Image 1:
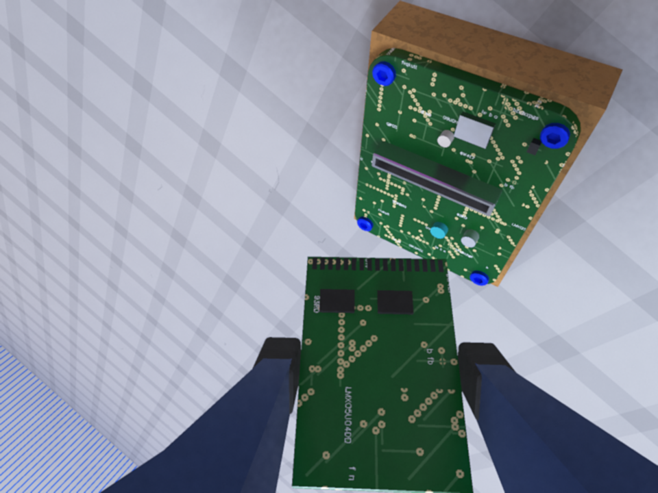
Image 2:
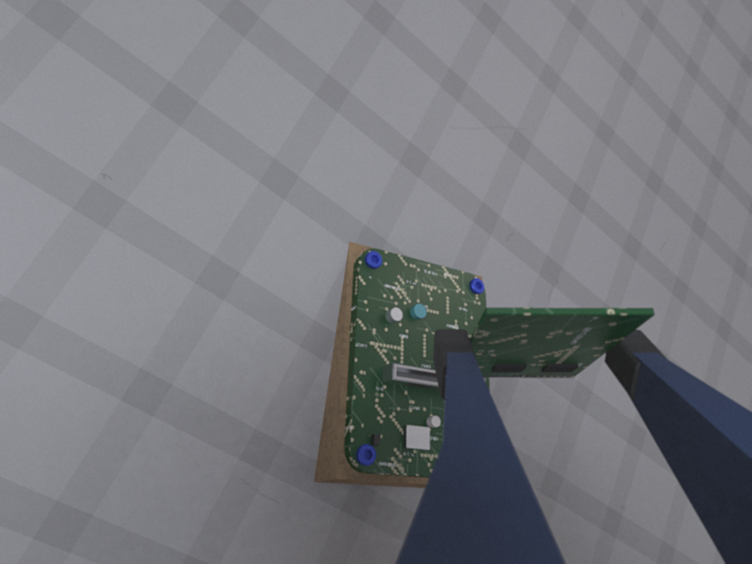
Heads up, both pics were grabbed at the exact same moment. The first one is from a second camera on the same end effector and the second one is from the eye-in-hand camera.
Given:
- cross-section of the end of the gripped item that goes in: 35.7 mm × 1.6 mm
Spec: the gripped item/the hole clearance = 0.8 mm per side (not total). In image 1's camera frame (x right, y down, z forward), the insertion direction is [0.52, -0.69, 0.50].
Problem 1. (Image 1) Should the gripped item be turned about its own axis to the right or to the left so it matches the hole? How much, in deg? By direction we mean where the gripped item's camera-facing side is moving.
1° right
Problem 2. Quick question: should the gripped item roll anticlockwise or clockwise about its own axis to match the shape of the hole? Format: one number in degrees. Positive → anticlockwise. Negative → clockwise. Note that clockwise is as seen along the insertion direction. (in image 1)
-1
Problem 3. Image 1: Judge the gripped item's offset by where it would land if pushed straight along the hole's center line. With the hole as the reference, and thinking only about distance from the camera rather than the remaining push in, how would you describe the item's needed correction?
Further from the camera
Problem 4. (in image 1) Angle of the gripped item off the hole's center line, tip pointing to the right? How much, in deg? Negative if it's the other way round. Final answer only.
-29
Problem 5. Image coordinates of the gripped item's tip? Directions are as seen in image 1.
(376, 258)
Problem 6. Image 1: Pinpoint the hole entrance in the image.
(429, 184)
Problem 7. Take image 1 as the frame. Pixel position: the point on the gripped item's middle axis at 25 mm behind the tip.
(378, 351)
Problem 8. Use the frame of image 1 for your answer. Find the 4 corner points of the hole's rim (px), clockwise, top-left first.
(375, 157), (489, 206), (486, 213), (374, 165)
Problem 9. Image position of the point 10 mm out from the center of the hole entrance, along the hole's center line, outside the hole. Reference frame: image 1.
(415, 206)
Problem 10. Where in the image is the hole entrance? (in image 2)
(441, 378)
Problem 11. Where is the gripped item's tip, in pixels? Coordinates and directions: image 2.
(512, 375)
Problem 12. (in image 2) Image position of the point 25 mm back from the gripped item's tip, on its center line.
(534, 350)
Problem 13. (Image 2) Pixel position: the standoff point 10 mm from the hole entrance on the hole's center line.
(459, 373)
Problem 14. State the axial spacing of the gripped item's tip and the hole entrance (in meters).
0.035
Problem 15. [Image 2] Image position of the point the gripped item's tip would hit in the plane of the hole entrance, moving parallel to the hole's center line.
(442, 391)
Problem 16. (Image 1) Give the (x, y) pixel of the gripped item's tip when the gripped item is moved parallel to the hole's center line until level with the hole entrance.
(432, 174)
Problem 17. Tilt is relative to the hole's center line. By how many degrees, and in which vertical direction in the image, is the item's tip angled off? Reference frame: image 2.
11° down
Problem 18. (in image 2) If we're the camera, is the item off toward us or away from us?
toward us
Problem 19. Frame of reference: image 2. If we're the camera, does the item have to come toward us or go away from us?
away from us
